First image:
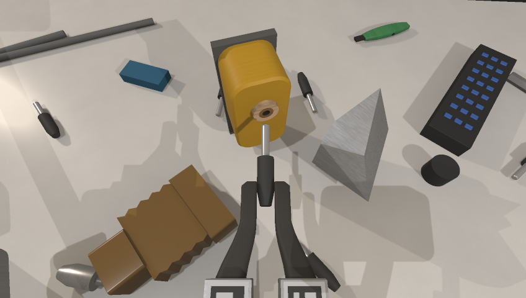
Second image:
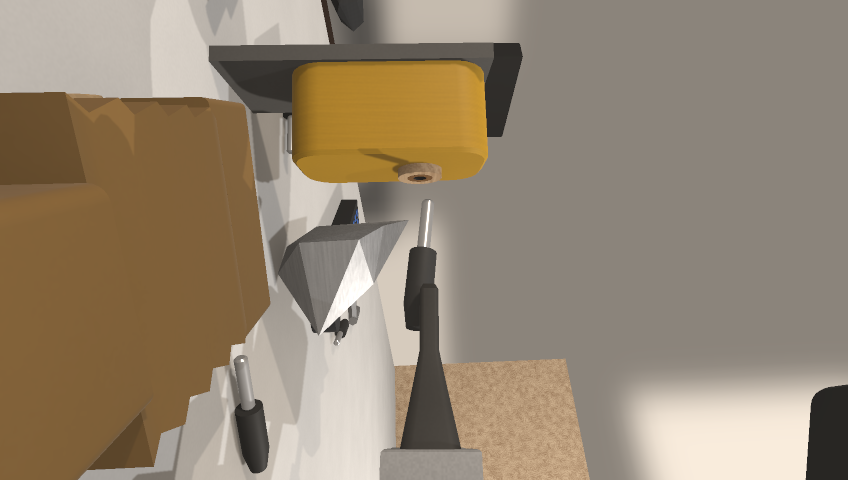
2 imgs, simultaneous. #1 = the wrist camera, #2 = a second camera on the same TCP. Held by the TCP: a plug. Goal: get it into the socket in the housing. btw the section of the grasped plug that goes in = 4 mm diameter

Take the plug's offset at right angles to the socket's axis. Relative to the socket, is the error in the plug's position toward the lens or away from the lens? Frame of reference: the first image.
Toward the lens
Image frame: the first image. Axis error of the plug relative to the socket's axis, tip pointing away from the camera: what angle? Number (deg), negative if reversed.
-4
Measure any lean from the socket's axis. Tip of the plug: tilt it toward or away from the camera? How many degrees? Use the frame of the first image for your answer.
Away, 4°
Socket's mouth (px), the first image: [266, 113]
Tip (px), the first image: [265, 124]
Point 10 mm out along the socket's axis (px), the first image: [272, 127]
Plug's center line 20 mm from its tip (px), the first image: [265, 161]
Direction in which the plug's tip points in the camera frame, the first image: [0.00, -0.94, 0.34]
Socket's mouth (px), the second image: [420, 178]
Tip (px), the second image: [428, 201]
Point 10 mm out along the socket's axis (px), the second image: [421, 208]
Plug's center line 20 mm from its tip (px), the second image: [422, 258]
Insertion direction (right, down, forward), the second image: [-0.04, -0.99, 0.12]
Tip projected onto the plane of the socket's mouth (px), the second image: [427, 175]
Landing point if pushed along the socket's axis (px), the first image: [260, 111]
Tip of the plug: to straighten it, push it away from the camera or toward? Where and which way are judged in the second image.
Toward
